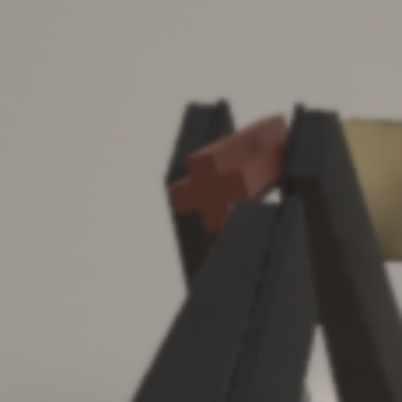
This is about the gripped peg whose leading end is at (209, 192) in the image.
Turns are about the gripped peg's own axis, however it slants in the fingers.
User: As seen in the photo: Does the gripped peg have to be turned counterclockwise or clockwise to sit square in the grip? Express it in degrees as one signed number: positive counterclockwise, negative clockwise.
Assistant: -16
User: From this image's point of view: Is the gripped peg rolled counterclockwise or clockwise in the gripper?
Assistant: Counterclockwise
